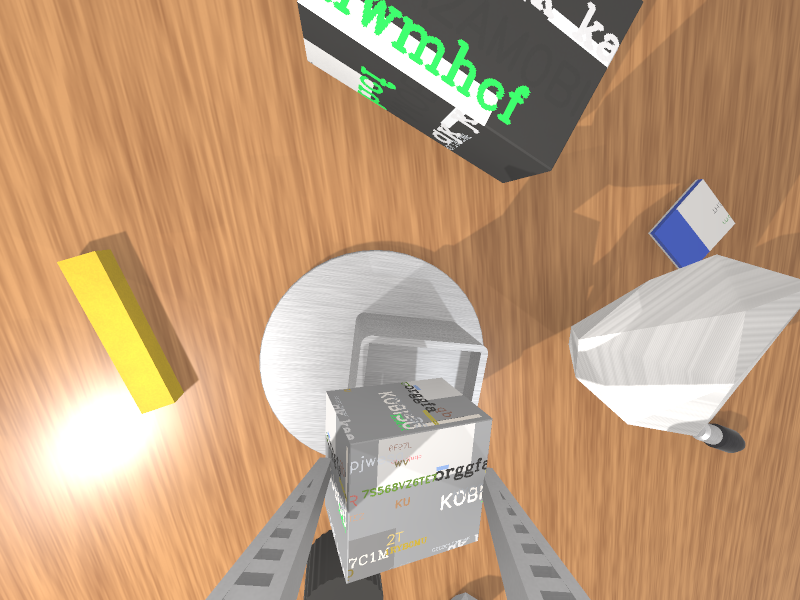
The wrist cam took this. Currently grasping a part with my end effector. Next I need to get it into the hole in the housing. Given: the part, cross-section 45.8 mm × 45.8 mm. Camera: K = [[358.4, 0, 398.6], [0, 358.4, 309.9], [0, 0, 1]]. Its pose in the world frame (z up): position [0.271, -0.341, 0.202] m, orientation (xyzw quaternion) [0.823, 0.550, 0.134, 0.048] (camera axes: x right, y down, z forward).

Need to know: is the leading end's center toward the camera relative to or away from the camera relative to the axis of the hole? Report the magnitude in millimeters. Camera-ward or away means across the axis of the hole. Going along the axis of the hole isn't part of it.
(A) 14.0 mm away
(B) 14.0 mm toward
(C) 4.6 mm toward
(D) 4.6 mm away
D
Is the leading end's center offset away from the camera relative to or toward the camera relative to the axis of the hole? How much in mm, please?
Away, 4.6 mm
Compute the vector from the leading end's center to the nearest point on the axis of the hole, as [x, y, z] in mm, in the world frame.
[-3.1, 17.8, 0.0]
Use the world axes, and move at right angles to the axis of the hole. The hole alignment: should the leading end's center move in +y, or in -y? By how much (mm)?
+y, 17.8 mm
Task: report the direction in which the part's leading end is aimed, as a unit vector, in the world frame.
[-0.08, -0.20, -0.98]
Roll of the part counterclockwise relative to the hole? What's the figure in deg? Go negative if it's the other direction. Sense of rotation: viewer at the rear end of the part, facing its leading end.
5
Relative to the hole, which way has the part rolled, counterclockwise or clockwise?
Counterclockwise
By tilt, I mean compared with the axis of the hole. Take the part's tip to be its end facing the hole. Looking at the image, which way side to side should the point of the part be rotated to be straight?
Right
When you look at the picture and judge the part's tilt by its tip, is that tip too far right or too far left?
The tip is too far left.
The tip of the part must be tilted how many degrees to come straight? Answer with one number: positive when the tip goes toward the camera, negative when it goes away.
-4°
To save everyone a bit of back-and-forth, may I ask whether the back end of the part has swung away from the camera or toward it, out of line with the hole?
Away
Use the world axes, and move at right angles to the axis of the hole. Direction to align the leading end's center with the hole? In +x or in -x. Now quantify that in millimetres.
-x, 3.1 mm
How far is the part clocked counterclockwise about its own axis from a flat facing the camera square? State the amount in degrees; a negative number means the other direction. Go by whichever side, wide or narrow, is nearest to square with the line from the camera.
-30
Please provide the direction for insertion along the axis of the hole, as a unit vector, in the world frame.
[0.00, 0.00, -1.00]
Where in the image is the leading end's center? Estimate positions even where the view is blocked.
[384, 438]
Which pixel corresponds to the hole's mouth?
[418, 401]
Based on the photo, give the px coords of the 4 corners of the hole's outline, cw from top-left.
[369, 343], [481, 352], [461, 452], [355, 450]
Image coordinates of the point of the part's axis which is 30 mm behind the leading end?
[417, 490]
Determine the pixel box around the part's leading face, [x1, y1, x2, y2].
[324, 377, 441, 503]
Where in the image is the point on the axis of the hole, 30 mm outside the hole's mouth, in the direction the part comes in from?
[437, 443]
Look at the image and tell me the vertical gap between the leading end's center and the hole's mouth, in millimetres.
9.9 mm
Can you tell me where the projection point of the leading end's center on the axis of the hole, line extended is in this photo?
[423, 413]
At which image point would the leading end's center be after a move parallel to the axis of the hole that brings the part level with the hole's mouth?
[381, 425]
